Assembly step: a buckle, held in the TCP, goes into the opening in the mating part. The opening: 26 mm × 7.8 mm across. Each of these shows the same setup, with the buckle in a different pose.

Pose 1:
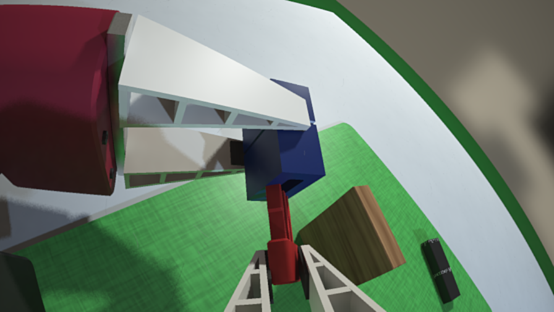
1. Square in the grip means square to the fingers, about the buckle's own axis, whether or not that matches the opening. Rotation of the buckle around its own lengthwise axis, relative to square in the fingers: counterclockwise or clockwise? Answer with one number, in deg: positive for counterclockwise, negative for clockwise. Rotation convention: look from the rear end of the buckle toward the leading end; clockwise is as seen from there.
13.0
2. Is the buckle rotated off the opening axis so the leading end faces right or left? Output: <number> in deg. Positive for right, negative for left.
0.0
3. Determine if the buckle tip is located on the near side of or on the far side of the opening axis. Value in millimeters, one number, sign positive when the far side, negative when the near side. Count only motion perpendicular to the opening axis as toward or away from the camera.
2.4
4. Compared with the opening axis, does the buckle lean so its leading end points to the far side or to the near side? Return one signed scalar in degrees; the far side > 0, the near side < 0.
0.0
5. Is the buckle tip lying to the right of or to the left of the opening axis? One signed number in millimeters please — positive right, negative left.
-2.7

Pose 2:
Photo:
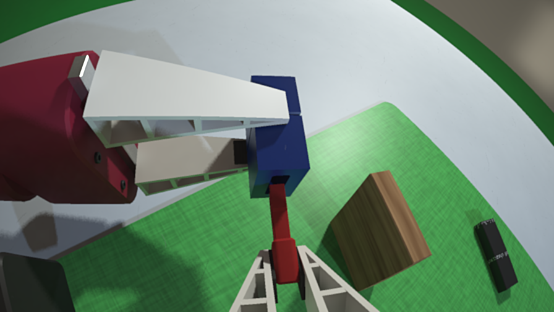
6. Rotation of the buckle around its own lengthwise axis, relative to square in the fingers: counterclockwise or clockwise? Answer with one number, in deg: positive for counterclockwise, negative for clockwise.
0.0
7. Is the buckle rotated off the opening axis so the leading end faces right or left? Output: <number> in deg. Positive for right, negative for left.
-0.4
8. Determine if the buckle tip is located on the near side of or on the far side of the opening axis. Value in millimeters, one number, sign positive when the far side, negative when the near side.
5.0
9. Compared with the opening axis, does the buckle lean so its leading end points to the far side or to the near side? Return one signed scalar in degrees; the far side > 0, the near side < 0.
0.6
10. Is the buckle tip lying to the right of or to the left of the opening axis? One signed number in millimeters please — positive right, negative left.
-0.5

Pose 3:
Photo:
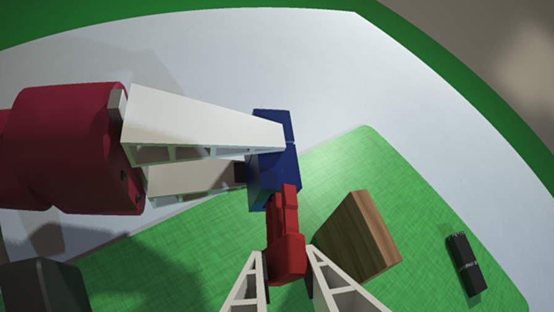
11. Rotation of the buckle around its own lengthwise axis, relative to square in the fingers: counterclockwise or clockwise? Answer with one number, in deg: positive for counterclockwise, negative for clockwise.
-22.3
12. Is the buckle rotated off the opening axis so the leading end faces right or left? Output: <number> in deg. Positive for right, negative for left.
4.1
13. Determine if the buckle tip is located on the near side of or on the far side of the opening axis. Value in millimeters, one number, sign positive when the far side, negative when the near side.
-17.0
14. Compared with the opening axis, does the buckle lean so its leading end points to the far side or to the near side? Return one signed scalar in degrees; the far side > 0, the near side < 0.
8.2
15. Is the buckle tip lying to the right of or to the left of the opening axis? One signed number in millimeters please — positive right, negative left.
3.9

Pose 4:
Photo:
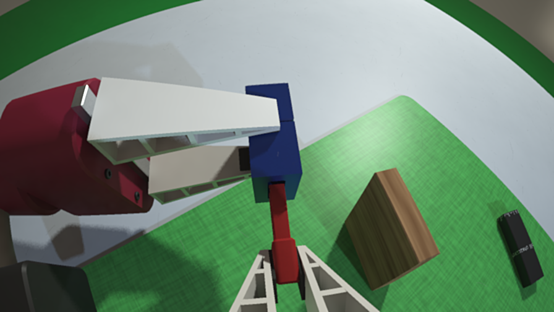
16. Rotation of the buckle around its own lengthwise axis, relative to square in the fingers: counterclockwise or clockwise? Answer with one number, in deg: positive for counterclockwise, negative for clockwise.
0.0
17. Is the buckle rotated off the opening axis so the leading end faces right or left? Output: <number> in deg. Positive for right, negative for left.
0.0
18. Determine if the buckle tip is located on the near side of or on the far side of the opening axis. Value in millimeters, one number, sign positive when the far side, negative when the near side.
0.0
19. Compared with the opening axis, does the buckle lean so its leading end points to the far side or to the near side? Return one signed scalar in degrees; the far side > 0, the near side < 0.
0.0
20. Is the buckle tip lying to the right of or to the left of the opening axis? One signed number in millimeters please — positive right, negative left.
0.0

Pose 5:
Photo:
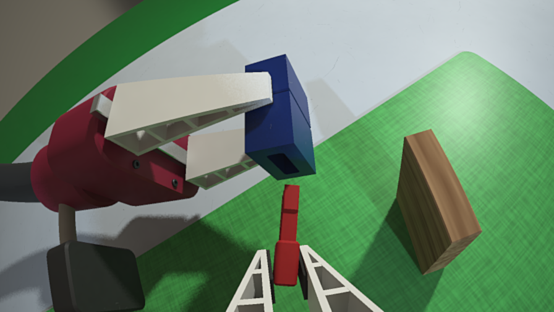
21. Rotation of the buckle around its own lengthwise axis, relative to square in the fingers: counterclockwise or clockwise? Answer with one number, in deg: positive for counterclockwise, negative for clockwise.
0.3
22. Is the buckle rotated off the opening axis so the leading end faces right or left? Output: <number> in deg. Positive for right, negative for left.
7.9
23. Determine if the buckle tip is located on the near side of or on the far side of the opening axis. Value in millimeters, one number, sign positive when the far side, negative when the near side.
6.7
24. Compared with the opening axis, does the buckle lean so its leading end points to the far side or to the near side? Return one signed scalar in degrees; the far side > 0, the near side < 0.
-1.8
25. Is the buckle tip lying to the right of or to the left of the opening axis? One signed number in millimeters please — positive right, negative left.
1.8

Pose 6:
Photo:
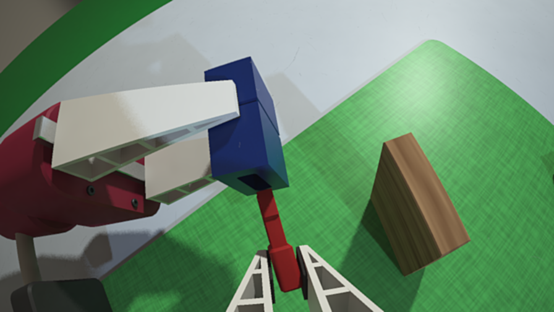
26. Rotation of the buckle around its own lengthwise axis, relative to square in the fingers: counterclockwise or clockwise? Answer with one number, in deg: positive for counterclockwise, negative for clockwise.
-1.1
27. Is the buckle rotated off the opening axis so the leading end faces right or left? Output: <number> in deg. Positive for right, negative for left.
-6.3
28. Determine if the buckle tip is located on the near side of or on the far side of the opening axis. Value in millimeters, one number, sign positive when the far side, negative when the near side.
11.3
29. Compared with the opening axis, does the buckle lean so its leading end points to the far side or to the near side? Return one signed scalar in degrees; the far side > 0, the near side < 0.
-7.7
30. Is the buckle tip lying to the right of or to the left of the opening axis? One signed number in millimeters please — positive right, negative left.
2.4
